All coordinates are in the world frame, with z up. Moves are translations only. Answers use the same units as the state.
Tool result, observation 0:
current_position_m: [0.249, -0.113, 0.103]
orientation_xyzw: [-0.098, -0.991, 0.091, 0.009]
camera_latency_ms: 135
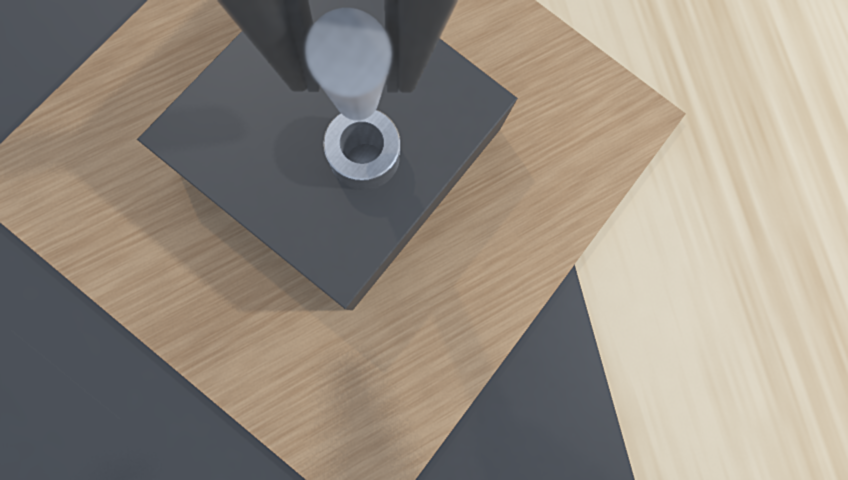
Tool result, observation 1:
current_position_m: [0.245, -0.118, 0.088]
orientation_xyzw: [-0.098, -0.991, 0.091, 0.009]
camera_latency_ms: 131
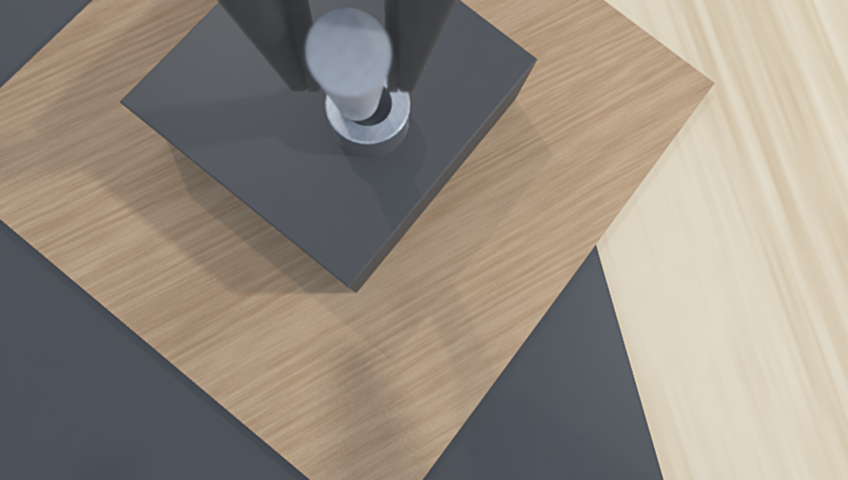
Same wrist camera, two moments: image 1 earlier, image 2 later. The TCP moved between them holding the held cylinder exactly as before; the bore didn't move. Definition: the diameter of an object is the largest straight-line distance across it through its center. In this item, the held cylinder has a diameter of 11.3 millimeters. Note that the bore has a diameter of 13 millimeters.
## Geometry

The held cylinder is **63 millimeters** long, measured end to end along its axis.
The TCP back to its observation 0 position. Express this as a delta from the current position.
[0.004, 0.005, 0.015]
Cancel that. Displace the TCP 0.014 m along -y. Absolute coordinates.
[0.245, -0.132, 0.088]
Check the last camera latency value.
131 ms
